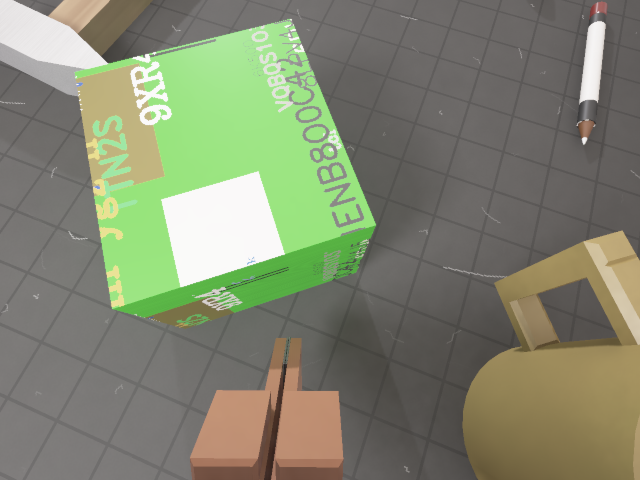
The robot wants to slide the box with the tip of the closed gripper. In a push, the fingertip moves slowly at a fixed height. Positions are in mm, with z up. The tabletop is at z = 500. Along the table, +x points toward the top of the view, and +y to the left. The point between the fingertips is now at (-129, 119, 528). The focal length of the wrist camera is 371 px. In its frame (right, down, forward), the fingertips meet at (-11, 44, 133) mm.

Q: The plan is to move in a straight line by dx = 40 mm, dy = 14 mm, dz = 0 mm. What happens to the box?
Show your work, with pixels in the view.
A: The push goes from (289, 362) to (257, 255).
In the view, it goes mostly up.
The center of mass is at (234, 185).
The push's line passes through the center of mass.
Pushing up, through the center of mass, slides it with almost no turn.
Answer: It slides along with almost no turn.
